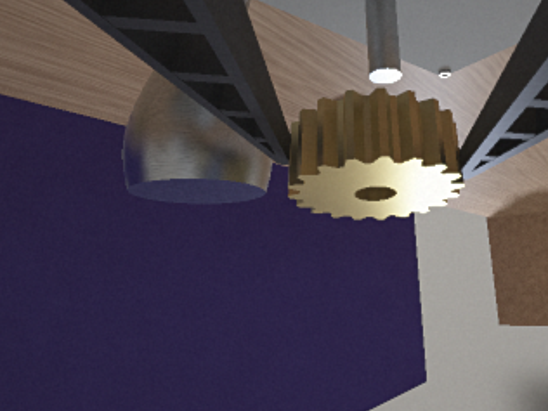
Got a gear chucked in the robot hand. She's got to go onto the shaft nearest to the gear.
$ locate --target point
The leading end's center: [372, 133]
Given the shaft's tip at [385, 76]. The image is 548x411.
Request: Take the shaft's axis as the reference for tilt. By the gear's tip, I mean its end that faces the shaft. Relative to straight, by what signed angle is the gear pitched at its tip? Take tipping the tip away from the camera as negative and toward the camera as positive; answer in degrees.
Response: -9.7°
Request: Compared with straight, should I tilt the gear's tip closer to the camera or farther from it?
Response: Closer to the camera.
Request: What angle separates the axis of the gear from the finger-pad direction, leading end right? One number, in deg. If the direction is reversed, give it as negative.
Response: -6.7
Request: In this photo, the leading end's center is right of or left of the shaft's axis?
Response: left
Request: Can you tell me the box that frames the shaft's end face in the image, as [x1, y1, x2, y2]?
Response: [369, 68, 401, 83]
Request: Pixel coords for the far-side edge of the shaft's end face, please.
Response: [385, 83]
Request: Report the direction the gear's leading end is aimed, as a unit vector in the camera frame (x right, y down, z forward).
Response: [-0.03, -0.91, 0.41]
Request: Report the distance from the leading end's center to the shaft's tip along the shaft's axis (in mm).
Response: 23
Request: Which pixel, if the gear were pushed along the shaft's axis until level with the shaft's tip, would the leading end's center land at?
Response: [369, 77]
